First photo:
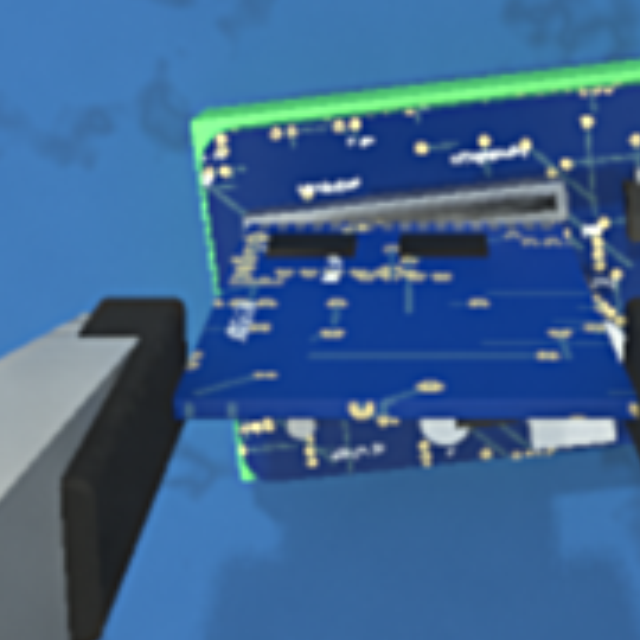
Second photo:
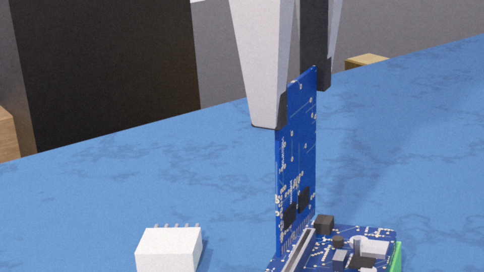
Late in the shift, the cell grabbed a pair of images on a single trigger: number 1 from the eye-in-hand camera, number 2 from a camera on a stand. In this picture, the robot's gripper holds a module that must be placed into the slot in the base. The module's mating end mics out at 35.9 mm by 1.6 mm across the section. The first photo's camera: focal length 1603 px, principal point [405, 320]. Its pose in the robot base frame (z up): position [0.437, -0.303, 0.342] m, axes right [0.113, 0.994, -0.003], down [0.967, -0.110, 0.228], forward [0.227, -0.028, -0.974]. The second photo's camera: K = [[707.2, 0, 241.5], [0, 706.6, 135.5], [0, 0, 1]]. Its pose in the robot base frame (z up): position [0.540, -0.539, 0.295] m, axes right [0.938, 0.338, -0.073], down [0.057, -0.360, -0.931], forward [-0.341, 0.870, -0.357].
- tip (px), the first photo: [405, 229]
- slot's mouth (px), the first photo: [405, 219]
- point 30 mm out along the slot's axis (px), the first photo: [404, 268]
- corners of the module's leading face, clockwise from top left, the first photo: [249, 222], [561, 222], [561, 236], [249, 236]
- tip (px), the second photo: [296, 234]
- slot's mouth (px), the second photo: [297, 251]
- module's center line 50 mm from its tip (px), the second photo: [296, 114]
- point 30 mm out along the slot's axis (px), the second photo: [294, 181]
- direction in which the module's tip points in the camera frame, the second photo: [0.03, 0.93, 0.38]
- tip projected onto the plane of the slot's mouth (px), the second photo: [297, 251]
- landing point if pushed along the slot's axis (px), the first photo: [405, 218]

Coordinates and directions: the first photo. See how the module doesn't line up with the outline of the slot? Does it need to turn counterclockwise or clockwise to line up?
counterclockwise

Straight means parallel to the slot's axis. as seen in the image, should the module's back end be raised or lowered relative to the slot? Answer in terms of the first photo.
it should be raised.

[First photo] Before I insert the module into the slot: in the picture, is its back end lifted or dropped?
Dropped

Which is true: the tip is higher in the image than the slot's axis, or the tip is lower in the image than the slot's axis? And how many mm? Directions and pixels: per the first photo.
0 mm

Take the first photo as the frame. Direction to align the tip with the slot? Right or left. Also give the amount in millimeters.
0 mm
